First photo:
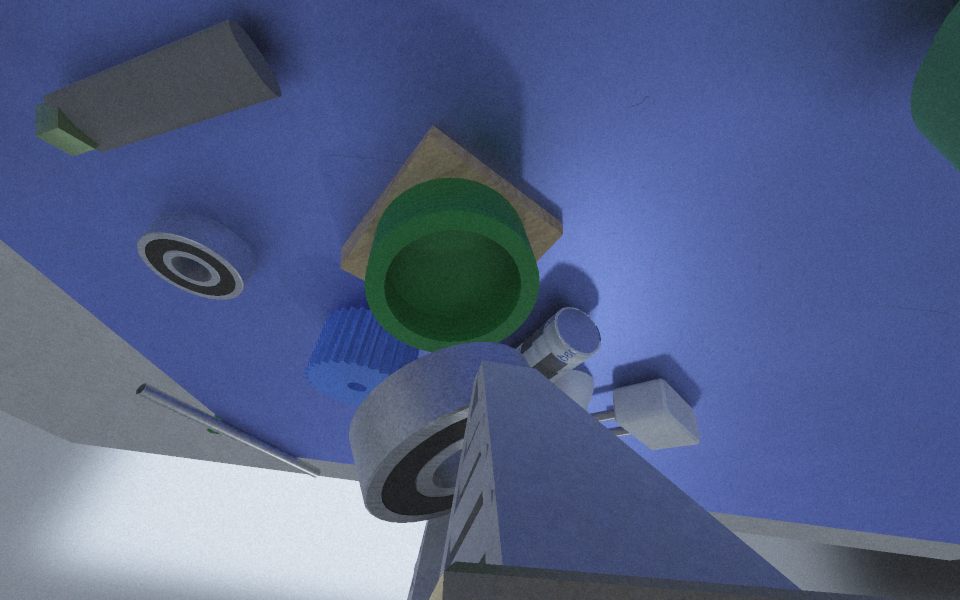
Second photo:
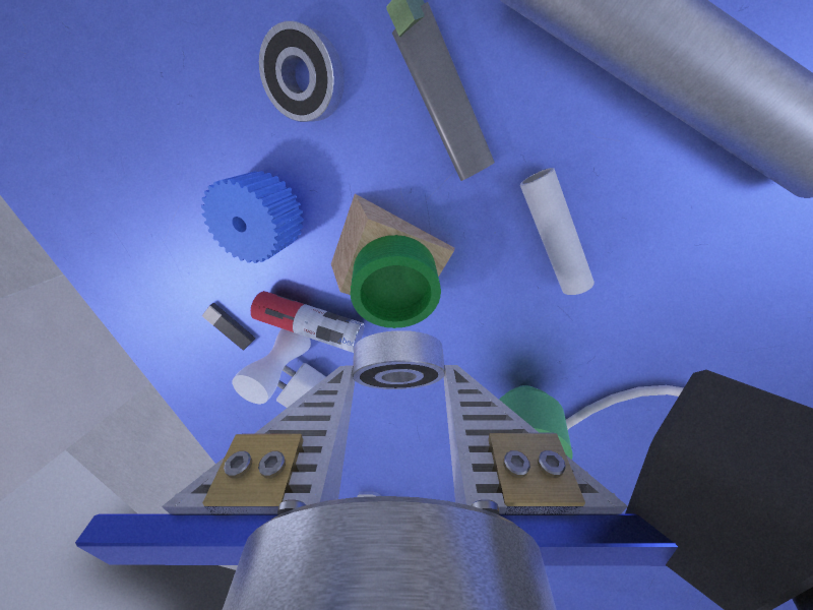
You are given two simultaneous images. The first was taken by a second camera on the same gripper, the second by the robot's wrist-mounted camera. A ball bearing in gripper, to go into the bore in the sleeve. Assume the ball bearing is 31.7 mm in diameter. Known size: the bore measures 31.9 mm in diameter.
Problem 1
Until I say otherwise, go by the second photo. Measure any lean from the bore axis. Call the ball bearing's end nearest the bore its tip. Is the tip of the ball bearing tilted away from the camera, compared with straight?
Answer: No
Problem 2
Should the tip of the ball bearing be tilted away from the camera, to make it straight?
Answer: Yes
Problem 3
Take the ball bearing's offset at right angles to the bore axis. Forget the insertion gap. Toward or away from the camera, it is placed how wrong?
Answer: Too much toward the camera
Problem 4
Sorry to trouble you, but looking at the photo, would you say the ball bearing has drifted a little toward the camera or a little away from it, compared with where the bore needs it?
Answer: toward
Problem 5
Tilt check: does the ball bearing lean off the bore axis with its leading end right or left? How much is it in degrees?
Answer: 1° right
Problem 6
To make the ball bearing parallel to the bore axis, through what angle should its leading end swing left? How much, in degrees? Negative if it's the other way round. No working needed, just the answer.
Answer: 1
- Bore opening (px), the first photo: [453, 291]
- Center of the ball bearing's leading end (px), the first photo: [446, 410]
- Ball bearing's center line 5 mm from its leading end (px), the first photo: [457, 436]
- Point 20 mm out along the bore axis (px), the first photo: [457, 351]
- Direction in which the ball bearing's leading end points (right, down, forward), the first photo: [-0.41, -0.63, 0.66]
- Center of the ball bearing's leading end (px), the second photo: [398, 349]
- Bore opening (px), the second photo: [395, 295]
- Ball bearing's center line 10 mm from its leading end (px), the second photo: [399, 377]
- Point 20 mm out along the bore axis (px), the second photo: [397, 326]
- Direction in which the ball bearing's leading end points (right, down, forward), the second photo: [-0.04, -0.87, 0.50]
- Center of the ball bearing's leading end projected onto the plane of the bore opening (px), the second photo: [395, 291]
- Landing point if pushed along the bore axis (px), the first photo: [443, 290]
